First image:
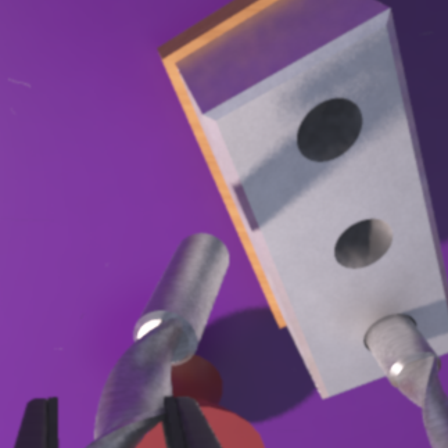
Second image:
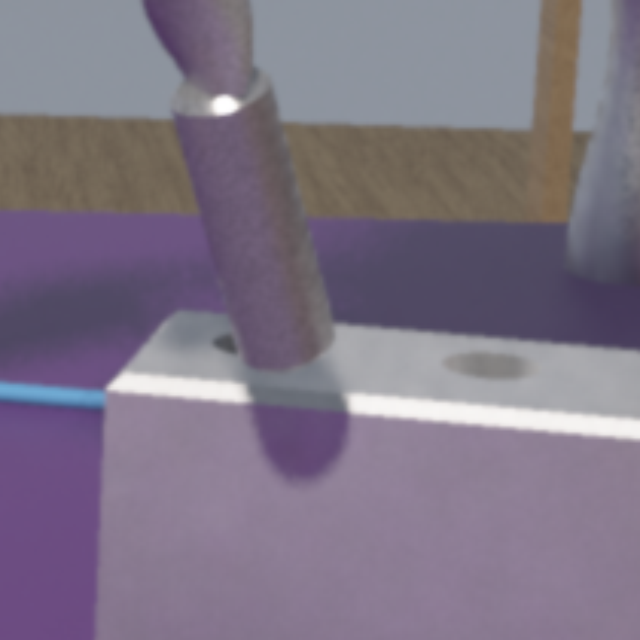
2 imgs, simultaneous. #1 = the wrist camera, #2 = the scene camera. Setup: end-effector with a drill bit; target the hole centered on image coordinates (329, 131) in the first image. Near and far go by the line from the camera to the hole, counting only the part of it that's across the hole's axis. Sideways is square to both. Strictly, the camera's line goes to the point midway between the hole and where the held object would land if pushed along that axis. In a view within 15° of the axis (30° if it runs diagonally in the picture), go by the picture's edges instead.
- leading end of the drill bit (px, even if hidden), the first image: (202, 256)
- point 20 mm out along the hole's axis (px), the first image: (362, 166)
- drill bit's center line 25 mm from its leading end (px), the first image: (179, 306)
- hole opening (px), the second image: (262, 344)
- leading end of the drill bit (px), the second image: (289, 351)
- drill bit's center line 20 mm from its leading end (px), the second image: (254, 219)
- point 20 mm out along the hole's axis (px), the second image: (269, 209)
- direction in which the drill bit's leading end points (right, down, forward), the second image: [0.19, 0.87, 0.45]
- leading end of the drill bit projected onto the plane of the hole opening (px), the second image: (285, 419)
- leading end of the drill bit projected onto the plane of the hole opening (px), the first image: (196, 238)

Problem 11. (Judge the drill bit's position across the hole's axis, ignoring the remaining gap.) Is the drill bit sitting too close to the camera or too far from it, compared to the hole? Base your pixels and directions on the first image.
Too far

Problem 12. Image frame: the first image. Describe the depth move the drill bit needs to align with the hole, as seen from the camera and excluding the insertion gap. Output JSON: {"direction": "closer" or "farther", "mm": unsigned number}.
{"direction": "closer", "mm": 5.0}

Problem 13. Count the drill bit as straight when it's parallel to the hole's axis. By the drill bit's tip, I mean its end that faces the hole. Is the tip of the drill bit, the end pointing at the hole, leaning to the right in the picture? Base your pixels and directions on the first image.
Yes

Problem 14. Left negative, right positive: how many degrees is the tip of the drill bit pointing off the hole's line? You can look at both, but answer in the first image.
15.5°

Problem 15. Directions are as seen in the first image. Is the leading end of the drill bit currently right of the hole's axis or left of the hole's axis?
left

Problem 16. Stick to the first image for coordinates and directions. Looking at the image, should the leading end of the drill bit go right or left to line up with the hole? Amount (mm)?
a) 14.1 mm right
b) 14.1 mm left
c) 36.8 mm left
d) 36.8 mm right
d

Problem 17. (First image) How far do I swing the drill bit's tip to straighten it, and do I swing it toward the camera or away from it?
15.7°, toward the camera

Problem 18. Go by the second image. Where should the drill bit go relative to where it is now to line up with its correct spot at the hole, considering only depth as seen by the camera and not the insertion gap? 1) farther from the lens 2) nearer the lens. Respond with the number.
1

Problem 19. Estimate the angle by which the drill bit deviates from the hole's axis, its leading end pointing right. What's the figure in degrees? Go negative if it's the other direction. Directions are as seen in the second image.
+15.6

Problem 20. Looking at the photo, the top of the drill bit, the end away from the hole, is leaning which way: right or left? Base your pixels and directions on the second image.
left

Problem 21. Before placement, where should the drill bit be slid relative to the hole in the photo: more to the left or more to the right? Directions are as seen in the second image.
It should be slid more to the left.
